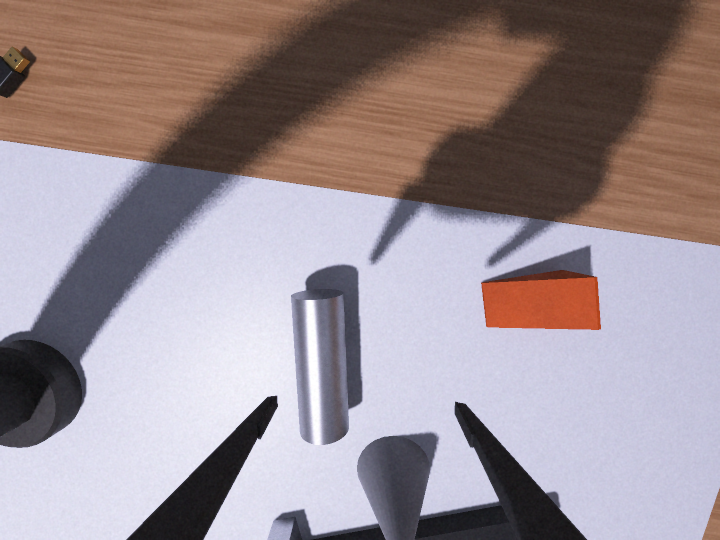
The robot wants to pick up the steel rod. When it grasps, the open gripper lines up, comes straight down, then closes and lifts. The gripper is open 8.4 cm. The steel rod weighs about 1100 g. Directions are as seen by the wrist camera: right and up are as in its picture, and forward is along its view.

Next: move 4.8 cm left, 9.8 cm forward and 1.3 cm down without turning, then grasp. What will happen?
It's held firmly, and lifts cleanly.
